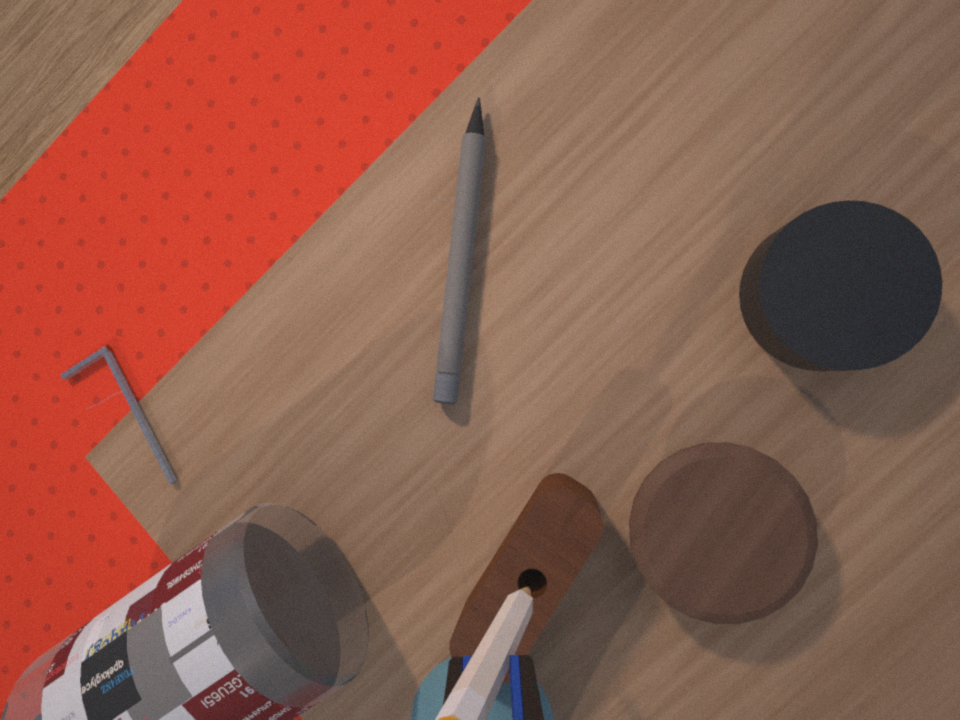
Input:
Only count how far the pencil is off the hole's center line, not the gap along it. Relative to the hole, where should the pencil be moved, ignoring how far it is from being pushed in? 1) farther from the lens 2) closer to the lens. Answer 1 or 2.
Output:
1
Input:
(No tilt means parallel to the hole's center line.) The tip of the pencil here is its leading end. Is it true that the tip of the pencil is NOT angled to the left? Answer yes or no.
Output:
yes
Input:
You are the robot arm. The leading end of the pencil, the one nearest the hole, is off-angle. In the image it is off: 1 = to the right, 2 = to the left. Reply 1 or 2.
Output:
1
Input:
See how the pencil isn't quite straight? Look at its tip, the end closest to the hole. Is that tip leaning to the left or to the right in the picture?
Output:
Right
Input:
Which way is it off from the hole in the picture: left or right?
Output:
Left
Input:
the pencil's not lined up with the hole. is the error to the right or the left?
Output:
to the left
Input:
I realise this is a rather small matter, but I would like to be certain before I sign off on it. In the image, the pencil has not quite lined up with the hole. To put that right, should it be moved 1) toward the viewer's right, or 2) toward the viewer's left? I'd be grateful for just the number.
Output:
1
